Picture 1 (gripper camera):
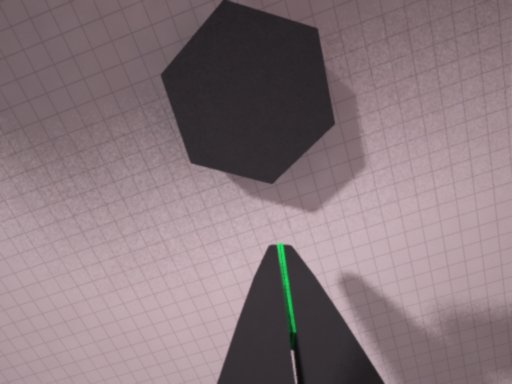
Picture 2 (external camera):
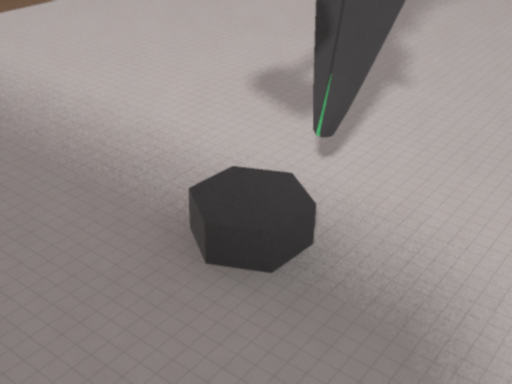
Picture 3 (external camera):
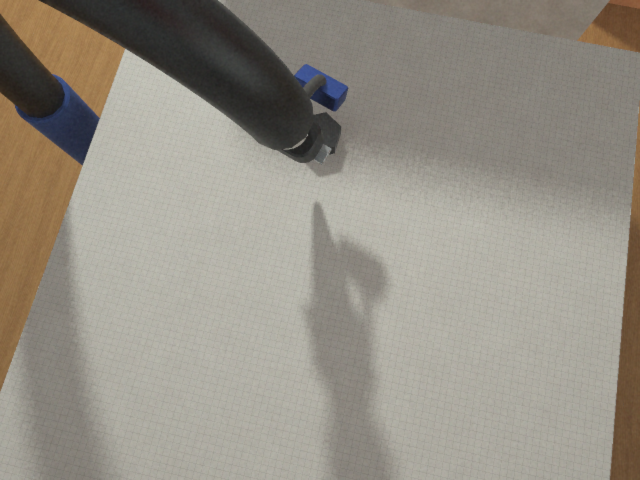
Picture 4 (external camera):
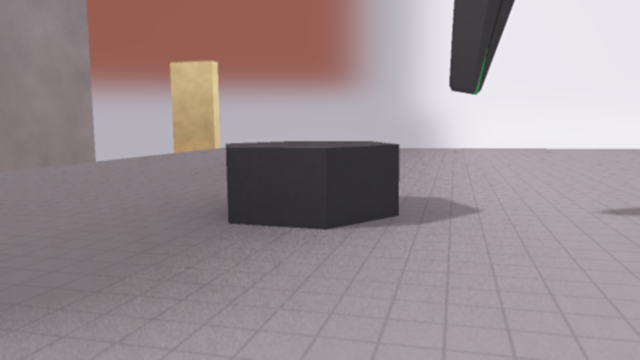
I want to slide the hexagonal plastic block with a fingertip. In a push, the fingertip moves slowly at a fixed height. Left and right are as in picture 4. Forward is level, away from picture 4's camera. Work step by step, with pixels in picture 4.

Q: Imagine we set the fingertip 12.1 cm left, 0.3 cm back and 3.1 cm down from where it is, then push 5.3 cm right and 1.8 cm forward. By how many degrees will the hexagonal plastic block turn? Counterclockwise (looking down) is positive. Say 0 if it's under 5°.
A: Center of mass: [307, 177]
Path: [97, 191] to [263, 183]
Looking along the push, its line passes 0.1 cm right of the center of mass.
That leaves almost no lever to turn it.
Answer: 0
